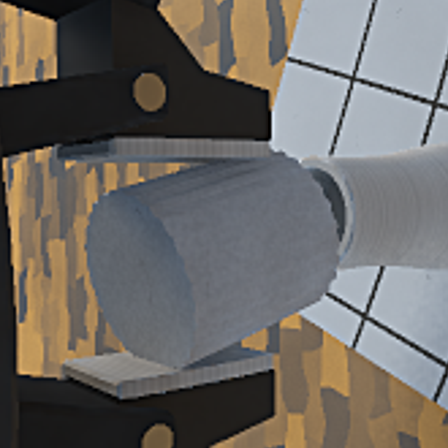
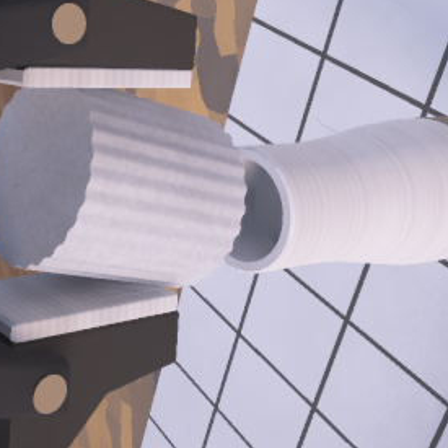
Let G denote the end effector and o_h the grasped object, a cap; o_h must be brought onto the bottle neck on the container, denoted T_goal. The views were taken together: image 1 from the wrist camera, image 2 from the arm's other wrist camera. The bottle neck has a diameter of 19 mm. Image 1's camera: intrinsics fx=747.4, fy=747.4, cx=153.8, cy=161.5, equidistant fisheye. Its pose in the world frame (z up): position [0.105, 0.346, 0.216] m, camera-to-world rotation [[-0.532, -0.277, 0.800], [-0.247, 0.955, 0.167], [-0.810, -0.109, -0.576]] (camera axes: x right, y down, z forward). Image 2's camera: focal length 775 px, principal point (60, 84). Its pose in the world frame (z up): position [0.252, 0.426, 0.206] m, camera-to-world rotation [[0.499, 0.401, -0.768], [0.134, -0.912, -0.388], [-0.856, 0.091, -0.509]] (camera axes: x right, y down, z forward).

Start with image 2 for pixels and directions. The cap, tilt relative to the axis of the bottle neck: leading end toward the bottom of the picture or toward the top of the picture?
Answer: Down
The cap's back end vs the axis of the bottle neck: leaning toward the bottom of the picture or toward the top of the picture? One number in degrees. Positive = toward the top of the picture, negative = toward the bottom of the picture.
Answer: 13
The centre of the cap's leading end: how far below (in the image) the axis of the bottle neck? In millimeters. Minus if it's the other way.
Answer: -2.5
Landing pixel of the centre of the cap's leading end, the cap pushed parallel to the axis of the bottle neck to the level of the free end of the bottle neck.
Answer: (229, 193)
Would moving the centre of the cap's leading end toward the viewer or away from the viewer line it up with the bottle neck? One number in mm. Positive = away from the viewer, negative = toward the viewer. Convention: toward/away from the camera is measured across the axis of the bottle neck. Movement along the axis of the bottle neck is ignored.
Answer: -2.2
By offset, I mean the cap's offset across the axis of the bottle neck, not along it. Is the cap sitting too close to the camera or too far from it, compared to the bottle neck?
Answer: Too far
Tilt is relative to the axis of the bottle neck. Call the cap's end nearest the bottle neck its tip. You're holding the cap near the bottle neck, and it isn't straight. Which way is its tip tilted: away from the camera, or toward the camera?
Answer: away
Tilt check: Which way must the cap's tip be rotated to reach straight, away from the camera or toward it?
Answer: The tip must be rotated 3° toward the camera.
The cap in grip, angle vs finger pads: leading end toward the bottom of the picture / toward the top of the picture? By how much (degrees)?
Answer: 13° down
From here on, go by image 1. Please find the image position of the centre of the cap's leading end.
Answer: (276, 229)
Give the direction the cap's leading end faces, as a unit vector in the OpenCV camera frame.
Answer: [0.80, -0.22, 0.55]
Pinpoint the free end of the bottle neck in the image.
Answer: (310, 215)
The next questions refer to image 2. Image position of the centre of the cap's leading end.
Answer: (179, 198)
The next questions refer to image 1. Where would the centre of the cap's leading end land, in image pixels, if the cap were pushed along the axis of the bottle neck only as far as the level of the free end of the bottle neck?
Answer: (323, 226)
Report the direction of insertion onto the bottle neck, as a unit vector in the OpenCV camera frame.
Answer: [0.83, 0.01, 0.55]
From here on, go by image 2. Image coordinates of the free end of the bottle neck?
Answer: (241, 209)
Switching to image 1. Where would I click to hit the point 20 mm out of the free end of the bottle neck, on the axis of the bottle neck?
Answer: (213, 220)
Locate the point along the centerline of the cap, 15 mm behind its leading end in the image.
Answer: (200, 259)
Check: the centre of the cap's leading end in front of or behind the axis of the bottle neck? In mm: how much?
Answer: 2.7 mm in front
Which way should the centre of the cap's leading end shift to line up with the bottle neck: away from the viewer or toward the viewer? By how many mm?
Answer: 2.7 mm away
